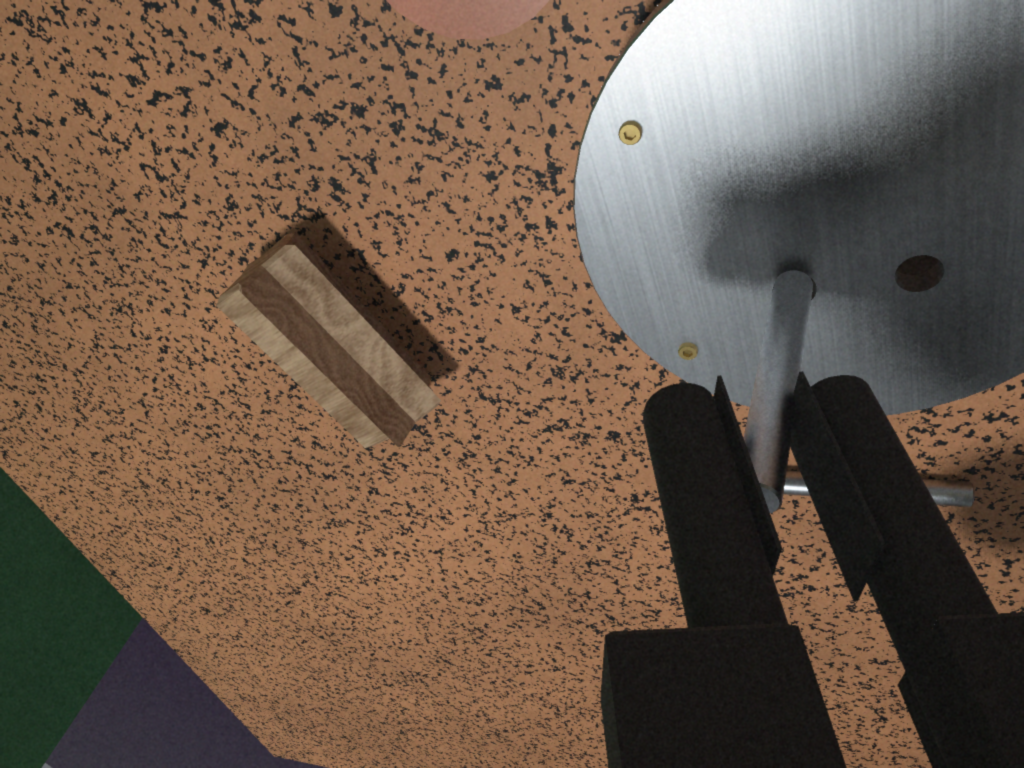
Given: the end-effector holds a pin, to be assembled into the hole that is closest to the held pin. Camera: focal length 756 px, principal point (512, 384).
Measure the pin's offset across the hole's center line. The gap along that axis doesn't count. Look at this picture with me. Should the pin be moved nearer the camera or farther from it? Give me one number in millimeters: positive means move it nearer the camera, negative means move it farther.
-2.4 mm

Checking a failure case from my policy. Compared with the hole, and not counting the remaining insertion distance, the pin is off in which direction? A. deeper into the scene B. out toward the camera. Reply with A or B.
B

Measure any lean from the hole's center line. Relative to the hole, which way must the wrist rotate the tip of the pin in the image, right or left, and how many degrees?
Left, 6 degrees

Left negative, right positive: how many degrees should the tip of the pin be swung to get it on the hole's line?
-6°

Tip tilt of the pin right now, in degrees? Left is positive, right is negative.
-6°
